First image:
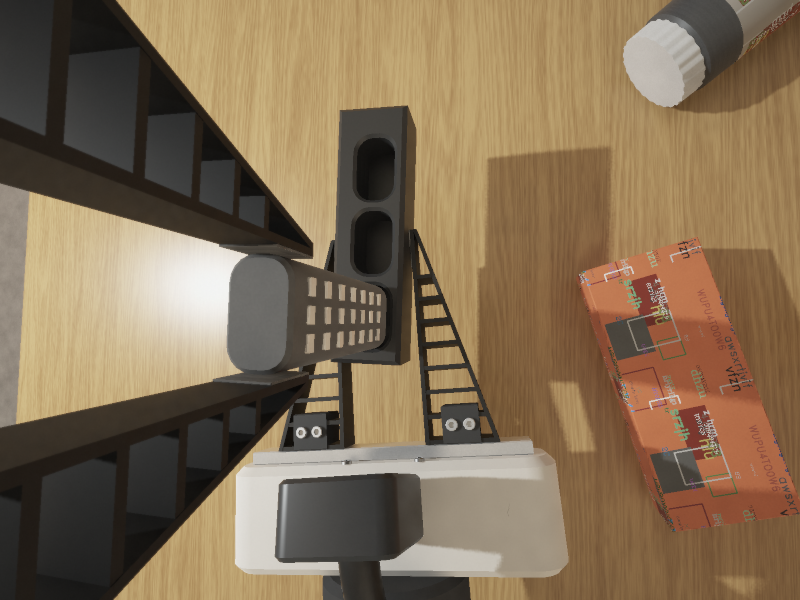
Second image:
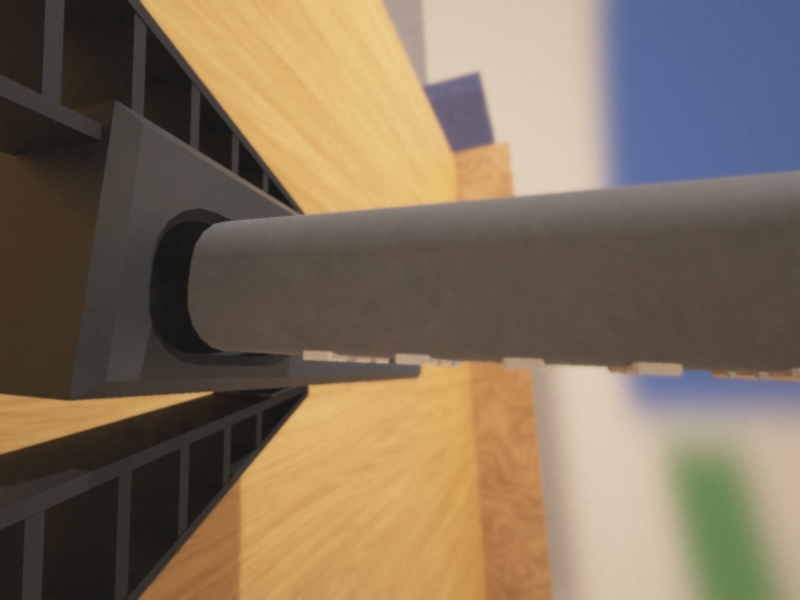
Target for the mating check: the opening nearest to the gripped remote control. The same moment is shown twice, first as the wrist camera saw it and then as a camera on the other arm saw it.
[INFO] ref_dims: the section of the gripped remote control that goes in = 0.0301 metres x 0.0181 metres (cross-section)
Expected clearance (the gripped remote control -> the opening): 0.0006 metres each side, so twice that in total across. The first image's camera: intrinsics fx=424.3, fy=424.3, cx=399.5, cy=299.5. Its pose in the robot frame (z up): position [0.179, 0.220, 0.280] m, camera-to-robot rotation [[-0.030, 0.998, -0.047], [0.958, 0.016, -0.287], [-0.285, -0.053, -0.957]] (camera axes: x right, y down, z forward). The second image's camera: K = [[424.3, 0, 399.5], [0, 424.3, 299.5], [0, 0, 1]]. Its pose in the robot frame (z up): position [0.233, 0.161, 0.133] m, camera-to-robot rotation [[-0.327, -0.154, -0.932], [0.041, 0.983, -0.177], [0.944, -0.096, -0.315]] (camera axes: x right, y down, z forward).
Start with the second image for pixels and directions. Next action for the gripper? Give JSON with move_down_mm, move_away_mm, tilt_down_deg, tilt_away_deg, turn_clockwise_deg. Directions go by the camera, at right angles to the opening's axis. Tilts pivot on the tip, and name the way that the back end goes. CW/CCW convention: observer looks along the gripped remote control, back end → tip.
{"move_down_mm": 0.0, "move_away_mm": 0.0, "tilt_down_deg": 0, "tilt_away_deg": 0, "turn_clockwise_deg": 0}

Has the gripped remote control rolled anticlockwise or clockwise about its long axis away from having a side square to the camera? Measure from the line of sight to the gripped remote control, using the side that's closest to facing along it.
clockwise
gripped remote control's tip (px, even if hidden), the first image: (368, 316)
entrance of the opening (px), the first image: (369, 316)
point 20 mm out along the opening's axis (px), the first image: (357, 316)
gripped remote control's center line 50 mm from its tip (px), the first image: (330, 315)
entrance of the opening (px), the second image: (243, 295)
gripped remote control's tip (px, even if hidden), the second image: (258, 295)
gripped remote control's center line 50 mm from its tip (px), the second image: (606, 289)
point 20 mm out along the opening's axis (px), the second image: (356, 293)
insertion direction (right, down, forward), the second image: [-0.94, 0.01, 0.33]
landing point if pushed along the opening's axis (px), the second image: (243, 295)
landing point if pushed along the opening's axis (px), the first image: (369, 316)
